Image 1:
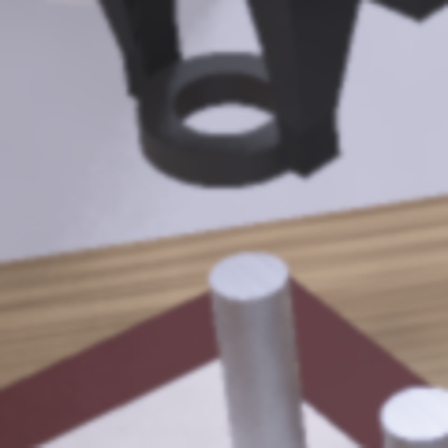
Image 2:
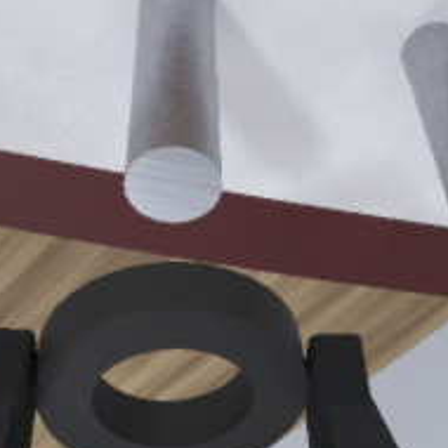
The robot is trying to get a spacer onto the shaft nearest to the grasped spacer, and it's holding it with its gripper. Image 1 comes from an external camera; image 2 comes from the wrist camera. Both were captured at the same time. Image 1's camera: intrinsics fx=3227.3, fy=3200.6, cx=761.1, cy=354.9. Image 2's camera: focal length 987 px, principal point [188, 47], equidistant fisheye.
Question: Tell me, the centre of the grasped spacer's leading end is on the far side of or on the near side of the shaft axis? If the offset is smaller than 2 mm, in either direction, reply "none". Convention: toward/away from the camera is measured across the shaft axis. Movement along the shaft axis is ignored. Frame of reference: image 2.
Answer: none
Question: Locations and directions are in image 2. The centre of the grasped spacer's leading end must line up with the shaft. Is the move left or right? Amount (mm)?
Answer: 0.0 mm
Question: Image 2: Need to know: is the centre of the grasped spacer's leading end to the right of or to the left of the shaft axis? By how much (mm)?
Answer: 0.0 mm
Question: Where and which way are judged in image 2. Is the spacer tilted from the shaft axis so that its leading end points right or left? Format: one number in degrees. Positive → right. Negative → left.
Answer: -3.2
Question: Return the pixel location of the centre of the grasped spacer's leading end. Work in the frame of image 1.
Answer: [228, 136]
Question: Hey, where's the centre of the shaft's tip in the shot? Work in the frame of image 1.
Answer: [248, 275]
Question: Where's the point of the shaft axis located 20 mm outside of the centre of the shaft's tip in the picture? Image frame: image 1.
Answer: [238, 192]
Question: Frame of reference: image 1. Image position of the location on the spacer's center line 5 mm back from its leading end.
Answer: [227, 115]
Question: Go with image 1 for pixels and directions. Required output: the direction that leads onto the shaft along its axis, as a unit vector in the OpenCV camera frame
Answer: [0.00, 0.78, 0.62]
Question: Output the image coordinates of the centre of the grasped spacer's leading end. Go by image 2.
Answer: [169, 353]
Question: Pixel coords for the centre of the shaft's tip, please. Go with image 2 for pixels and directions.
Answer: [173, 185]
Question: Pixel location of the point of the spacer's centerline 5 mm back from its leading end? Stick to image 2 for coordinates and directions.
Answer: [171, 383]
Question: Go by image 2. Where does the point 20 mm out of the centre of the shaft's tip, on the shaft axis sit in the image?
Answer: [171, 278]
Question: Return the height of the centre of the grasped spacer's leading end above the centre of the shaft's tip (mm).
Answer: 33.2
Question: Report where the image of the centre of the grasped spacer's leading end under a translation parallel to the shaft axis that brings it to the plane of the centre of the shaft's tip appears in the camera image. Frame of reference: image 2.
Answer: [172, 188]
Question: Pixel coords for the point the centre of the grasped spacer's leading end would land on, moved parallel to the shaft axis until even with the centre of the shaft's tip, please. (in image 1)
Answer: [246, 277]
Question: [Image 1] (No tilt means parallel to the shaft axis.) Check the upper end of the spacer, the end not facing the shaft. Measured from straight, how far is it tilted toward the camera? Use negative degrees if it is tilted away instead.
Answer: 2.4°
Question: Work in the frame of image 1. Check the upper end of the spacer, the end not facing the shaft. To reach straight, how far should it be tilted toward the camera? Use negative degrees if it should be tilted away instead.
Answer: -2.4°
